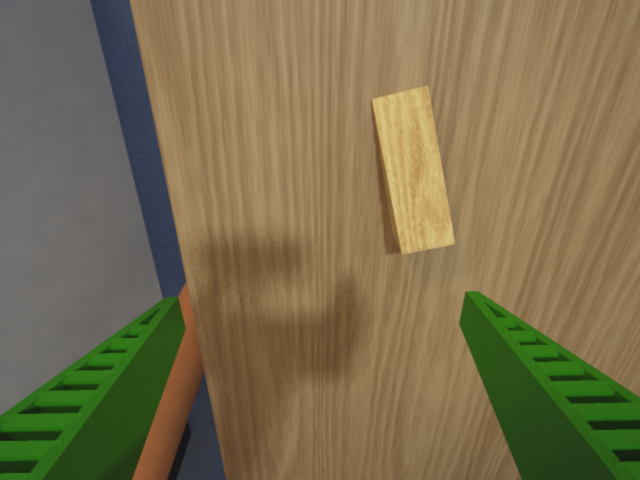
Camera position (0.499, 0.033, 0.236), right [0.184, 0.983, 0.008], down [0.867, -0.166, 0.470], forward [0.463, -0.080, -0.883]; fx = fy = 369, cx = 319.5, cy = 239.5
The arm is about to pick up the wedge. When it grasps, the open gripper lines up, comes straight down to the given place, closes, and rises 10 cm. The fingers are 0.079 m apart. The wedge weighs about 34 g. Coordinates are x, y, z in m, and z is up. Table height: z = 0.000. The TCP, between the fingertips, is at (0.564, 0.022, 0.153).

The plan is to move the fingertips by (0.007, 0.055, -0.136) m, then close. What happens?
It slips out of the fingers as they lift.
